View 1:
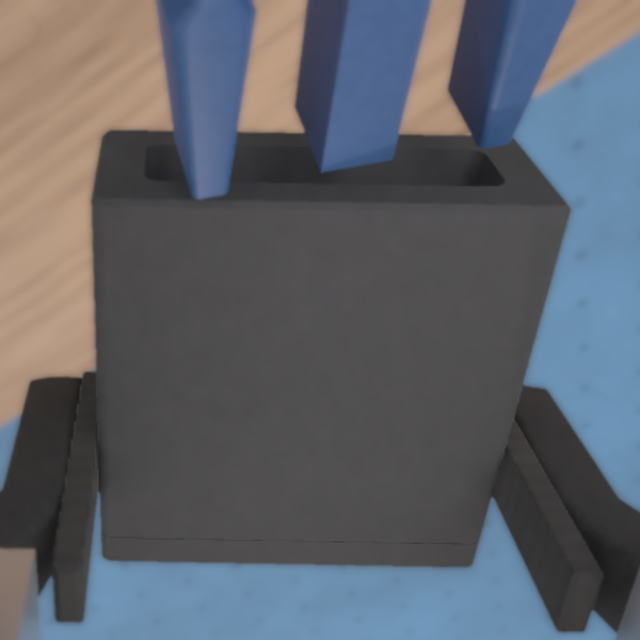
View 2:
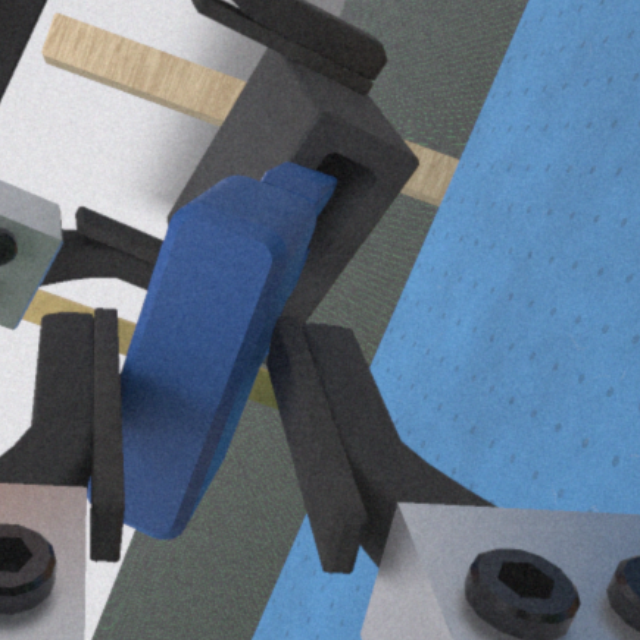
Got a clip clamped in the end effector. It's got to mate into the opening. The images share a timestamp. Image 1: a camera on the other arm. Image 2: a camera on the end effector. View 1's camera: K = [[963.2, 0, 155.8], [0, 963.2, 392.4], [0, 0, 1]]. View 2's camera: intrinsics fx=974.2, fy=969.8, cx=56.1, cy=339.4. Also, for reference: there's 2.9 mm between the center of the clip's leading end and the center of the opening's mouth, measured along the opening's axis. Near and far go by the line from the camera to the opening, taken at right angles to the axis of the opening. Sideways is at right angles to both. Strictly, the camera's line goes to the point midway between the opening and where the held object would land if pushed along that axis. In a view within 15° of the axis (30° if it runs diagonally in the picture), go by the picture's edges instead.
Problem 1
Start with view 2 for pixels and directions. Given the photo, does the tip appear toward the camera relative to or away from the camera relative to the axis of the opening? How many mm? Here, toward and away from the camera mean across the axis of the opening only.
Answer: toward, 1.4 mm
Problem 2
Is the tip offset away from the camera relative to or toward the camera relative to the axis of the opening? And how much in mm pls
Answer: toward, 1.4 mm
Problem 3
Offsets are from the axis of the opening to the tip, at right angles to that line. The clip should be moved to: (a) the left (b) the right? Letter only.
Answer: b
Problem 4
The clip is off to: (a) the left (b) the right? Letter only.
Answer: a
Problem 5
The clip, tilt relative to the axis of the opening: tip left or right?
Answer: right
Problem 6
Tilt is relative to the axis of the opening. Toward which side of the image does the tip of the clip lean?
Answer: Right
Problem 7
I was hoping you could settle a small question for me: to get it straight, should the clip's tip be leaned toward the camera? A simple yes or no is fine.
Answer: Yes
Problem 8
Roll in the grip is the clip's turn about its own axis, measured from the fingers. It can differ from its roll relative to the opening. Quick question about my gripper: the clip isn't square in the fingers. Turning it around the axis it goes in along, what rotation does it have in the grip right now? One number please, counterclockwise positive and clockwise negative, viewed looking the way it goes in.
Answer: -13°
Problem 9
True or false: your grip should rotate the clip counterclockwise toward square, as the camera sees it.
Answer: True
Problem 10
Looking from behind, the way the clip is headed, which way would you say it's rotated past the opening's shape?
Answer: Counterclockwise.
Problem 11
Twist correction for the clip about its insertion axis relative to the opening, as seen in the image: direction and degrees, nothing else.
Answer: clockwise 12°
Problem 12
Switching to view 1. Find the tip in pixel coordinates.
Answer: (341, 138)
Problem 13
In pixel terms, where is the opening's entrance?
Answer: (320, 164)
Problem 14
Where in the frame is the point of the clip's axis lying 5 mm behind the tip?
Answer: (351, 80)
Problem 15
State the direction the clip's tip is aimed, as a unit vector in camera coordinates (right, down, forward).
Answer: [0.03, 0.52, 0.85]
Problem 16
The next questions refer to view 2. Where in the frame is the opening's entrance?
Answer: (295, 249)
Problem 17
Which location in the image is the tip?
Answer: (278, 257)
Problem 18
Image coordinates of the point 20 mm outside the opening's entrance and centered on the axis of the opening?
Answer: (327, 331)
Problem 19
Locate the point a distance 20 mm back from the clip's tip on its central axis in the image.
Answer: (243, 300)
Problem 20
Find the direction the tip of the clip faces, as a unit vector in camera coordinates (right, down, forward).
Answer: [0.38, -0.30, 0.88]
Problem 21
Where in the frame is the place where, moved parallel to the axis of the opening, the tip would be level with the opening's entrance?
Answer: (274, 246)
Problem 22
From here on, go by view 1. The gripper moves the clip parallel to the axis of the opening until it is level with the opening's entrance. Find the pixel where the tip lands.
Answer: (336, 178)
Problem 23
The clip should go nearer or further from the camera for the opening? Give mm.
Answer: Further, 2.3 mm.
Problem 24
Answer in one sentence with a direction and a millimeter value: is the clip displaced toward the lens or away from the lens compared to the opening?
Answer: It is displaced 2.3 mm toward the lens.
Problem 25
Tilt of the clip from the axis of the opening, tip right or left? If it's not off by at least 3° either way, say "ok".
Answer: ok
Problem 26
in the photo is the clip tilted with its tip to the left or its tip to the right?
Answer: left
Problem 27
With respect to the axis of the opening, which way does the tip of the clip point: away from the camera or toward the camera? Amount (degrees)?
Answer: away, 24°
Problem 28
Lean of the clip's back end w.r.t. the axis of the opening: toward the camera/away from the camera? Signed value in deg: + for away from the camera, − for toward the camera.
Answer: -24
